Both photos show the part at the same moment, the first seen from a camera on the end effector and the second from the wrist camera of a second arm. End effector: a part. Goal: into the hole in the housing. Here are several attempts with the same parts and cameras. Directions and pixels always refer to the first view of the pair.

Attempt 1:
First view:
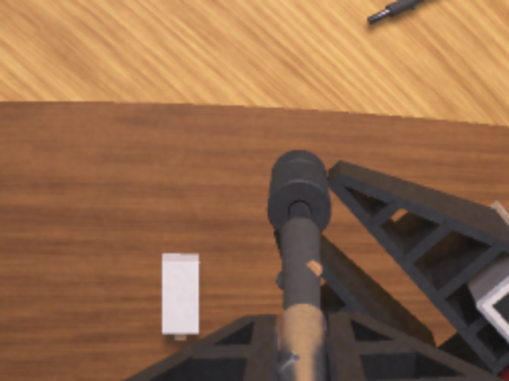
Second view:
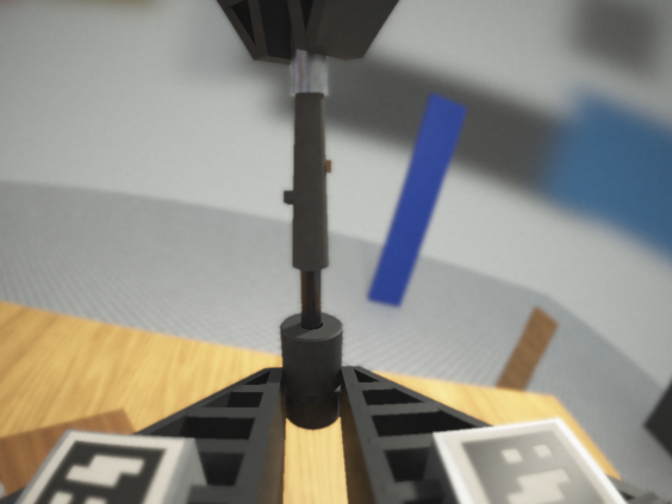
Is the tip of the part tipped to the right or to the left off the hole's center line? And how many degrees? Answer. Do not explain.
0°
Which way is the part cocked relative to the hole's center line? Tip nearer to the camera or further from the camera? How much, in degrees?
0°
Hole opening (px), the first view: (299, 211)

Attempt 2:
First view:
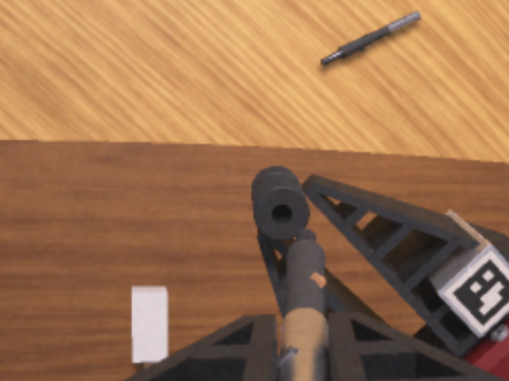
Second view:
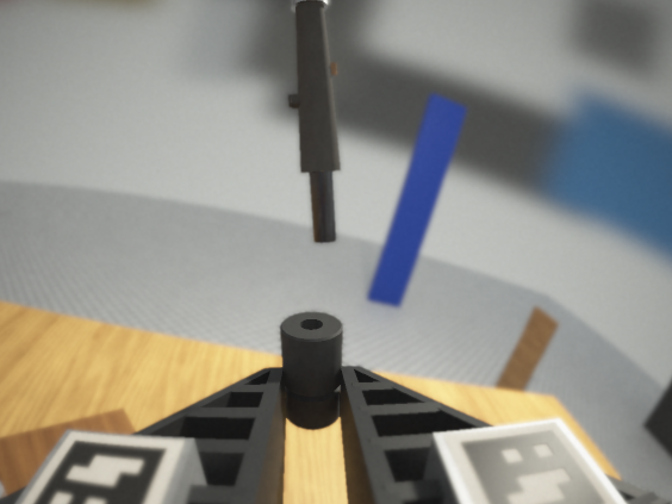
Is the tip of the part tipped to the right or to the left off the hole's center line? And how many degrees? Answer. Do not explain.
6° right
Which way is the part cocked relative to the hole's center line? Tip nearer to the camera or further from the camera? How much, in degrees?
3° further
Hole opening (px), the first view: (281, 214)

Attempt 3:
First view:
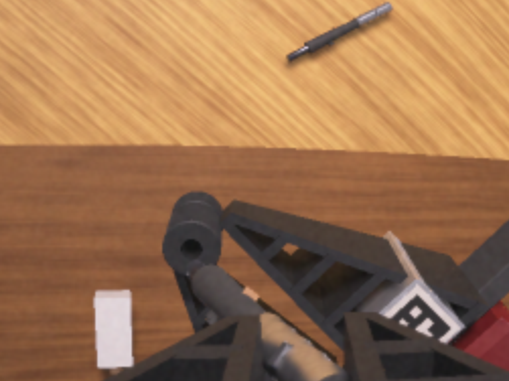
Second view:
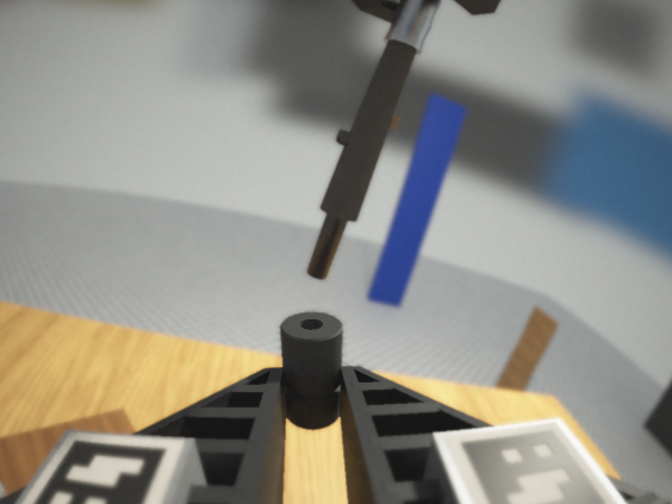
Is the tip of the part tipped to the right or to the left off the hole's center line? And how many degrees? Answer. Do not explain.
14° left
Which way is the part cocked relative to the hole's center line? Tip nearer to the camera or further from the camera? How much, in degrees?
13° further
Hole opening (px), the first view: (191, 249)

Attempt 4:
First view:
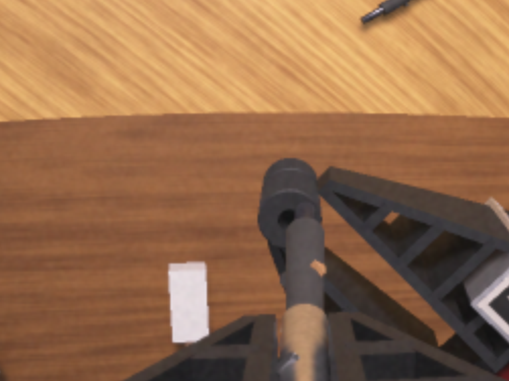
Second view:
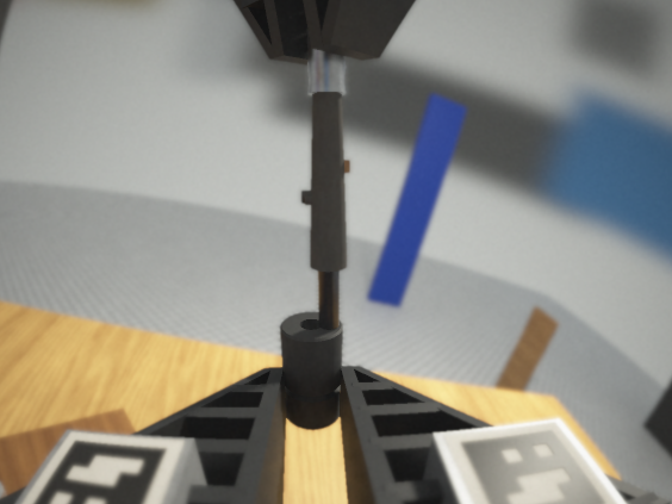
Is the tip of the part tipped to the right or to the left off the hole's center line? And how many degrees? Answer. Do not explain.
1° right
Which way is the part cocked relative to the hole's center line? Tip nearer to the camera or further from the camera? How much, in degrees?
0°
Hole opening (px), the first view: (289, 220)

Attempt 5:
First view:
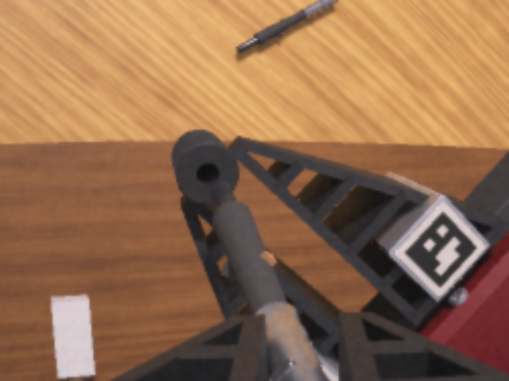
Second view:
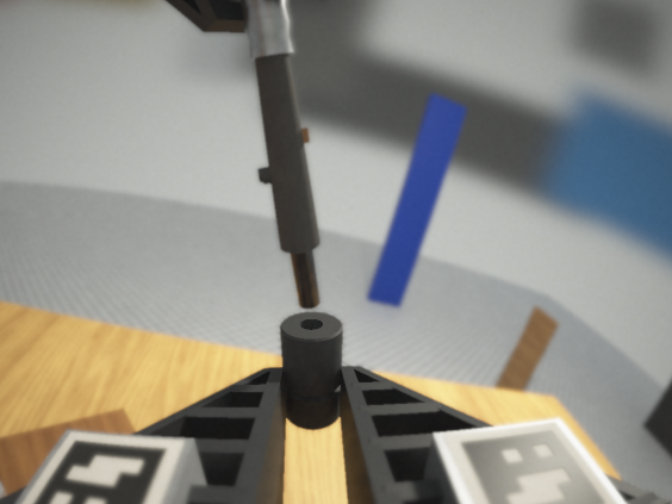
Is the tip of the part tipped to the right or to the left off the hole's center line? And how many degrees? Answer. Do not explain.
2° left
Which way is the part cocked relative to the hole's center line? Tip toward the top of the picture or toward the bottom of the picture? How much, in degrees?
12° up
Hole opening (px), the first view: (207, 174)

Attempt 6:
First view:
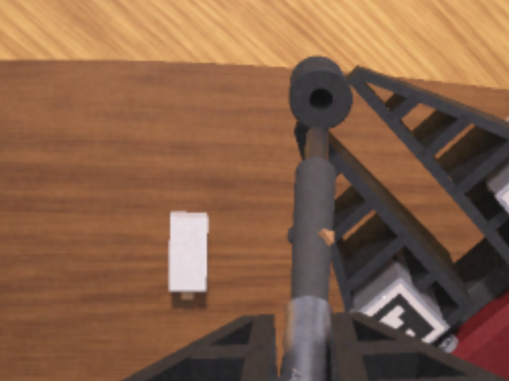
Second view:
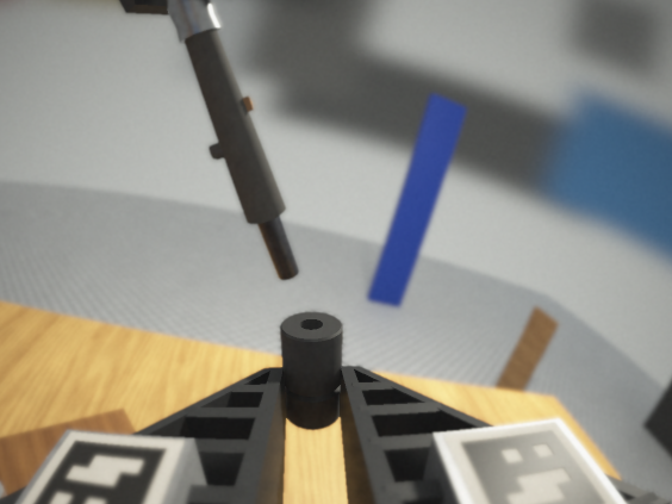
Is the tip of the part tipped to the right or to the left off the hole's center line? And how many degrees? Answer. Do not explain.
4° right
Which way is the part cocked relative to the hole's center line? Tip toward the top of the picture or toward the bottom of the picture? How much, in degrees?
19° up
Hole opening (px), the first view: (321, 99)
